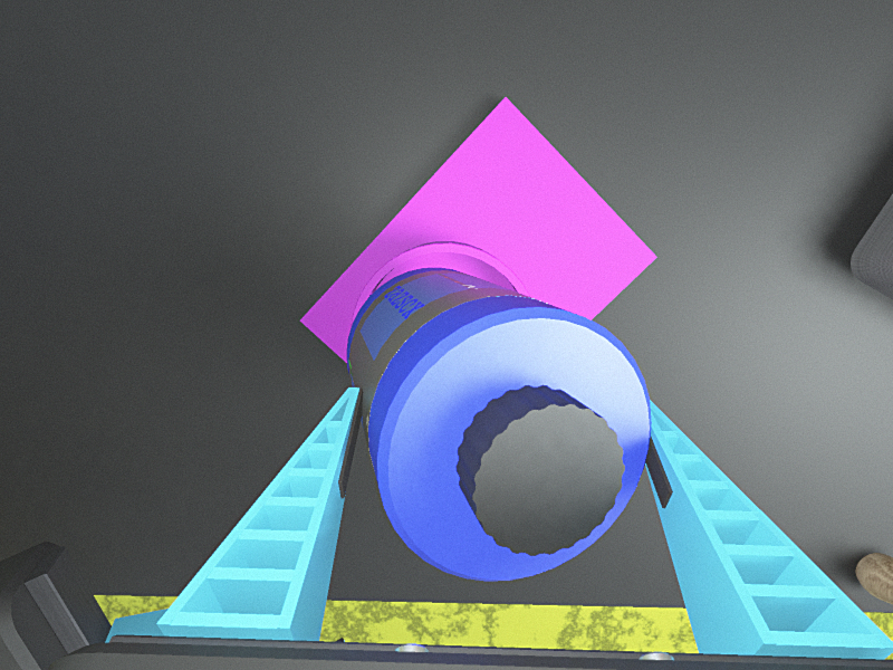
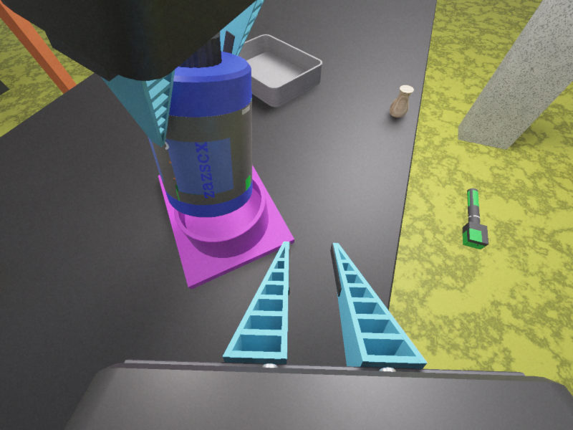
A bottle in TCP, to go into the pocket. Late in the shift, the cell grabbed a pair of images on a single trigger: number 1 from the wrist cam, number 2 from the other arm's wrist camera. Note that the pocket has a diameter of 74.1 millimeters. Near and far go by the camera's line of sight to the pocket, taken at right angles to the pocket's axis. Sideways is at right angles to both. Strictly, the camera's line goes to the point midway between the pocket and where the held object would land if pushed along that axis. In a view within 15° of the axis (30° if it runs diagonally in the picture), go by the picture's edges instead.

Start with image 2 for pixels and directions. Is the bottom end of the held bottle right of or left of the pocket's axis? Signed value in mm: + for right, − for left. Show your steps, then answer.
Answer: Leading end at x=211, y=191, pocket at x=220, y=200
Gap along the axis ≈ 20.2 mm
Pushed straight in, it lands at x=218, y=205
Its miss has a component of 3.7 px left
Scale that way ≈ 1.16 px/mm
Offset = 3.7 / 1.16 = 3.2 mm
Final answer: -3.2
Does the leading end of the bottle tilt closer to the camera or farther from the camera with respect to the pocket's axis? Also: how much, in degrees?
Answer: 10° closer
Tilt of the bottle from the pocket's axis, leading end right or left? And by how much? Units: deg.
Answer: 12° left
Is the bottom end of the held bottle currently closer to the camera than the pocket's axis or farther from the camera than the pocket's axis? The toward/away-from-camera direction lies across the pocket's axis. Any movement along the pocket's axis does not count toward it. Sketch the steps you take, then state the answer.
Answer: Image 2: leading end at x=211, y=191, pocket at x=220, y=200
Image 1: leading end at x=431, y=351, pocket at x=444, y=339
Let g be the gap along the axis, d the offset away from image 2's camera, and s the offset to the right in image 2
s ≈ -3.2 mm
In image 2 it looks 9.9 mm out along the axis: 0.63 g + 0.78 d + 0.01 s = 9.9
In image 1 it looks 5.1 mm out along the axis: 0.21 g - 0.76 d + 0.62 s = 5.1
Solving: g = 20.3 mm, d = -3.7 mm
Final answer: closer
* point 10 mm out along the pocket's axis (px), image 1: x=444, y=344
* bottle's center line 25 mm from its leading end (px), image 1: x=448, y=369
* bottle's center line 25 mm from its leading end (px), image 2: x=207, y=164
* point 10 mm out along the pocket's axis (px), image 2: x=217, y=194
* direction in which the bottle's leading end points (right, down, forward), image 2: [-0.09, 0.72, 0.68]
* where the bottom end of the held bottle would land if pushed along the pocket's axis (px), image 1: x=433, y=340
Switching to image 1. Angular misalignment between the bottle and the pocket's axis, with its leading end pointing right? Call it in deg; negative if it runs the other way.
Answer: -15
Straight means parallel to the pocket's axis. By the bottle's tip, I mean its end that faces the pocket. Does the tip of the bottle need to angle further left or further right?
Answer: Further right
